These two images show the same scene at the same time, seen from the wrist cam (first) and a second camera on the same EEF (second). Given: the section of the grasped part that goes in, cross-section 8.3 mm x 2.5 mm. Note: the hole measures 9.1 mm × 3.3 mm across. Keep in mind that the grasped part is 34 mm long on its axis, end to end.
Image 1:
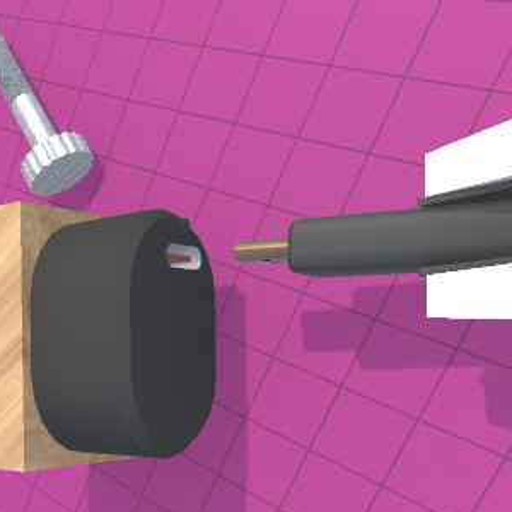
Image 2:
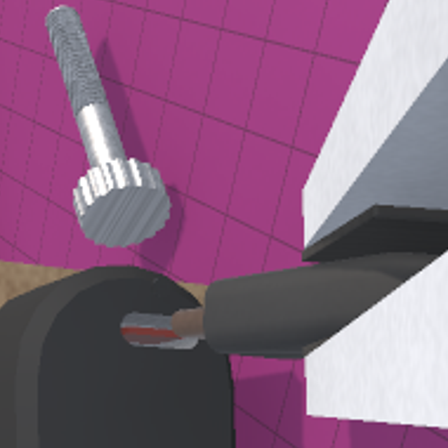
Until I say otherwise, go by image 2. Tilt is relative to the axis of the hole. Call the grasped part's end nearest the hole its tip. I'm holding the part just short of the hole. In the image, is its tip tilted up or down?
Up
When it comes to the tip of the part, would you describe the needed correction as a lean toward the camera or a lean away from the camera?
Away
